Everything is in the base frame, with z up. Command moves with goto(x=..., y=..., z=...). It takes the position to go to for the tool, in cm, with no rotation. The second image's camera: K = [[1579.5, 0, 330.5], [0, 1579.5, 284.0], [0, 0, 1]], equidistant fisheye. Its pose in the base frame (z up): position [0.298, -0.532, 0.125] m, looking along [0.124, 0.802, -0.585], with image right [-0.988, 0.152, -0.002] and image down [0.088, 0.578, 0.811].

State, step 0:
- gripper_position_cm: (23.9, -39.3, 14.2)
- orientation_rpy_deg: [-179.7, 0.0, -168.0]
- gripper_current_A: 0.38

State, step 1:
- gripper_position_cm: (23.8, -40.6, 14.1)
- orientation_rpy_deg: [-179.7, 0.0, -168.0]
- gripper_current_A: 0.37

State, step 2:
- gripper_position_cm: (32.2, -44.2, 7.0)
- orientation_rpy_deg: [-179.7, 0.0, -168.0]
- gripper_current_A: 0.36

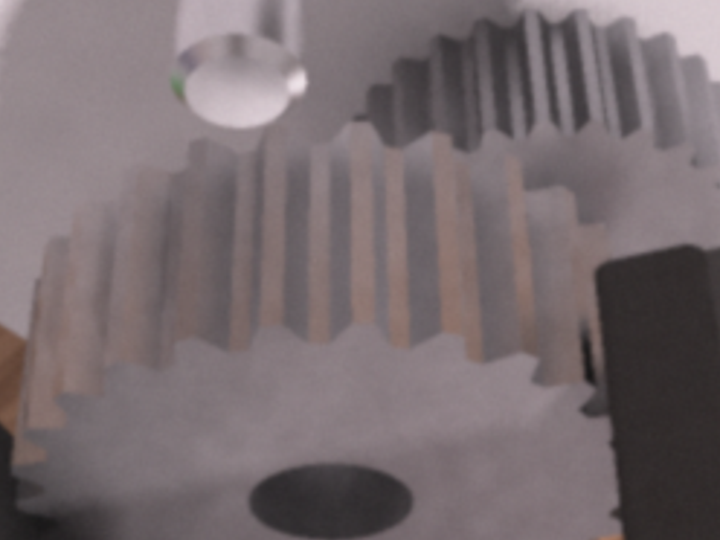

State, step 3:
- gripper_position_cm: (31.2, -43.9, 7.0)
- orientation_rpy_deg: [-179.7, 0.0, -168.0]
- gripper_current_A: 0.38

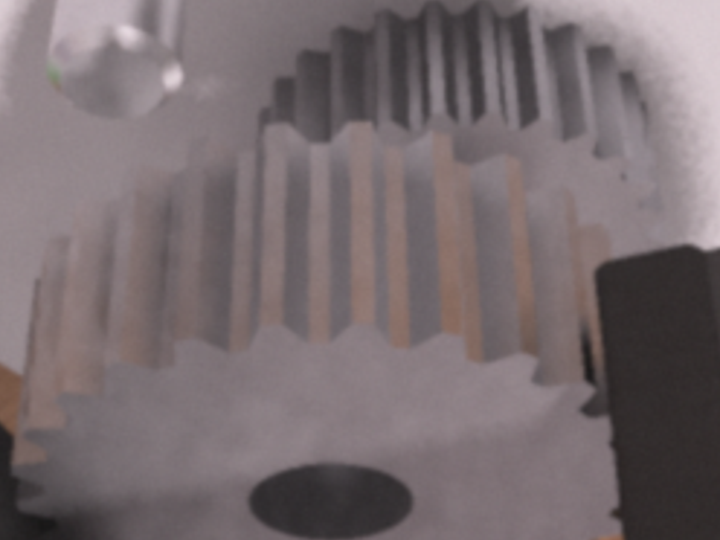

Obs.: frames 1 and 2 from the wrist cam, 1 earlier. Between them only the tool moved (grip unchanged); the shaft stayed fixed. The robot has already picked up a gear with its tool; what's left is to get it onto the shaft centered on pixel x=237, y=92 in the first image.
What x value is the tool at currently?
31.2
